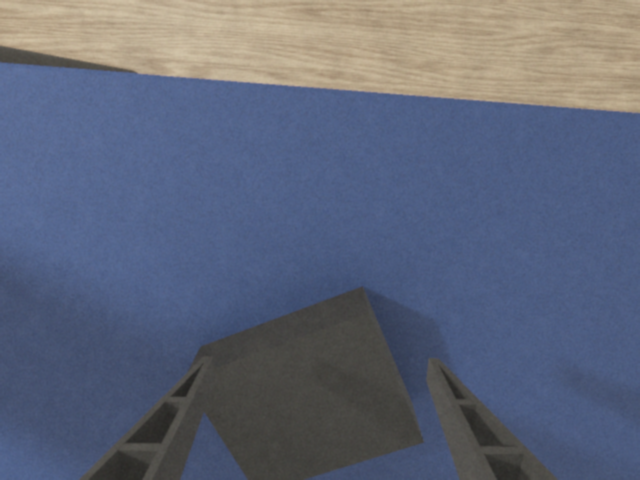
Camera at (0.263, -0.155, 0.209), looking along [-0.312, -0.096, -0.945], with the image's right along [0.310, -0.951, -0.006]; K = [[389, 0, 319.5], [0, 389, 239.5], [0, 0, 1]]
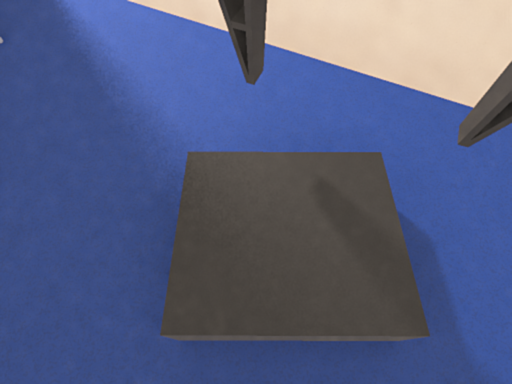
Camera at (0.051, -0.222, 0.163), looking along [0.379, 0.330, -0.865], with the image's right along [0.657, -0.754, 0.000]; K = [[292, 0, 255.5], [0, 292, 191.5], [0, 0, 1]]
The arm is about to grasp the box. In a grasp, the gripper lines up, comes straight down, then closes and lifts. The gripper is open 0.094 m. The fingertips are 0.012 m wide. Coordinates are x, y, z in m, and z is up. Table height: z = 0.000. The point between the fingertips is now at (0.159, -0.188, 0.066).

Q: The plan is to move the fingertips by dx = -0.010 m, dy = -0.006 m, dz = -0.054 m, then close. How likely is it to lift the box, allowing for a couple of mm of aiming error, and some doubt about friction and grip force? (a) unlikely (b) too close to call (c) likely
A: a
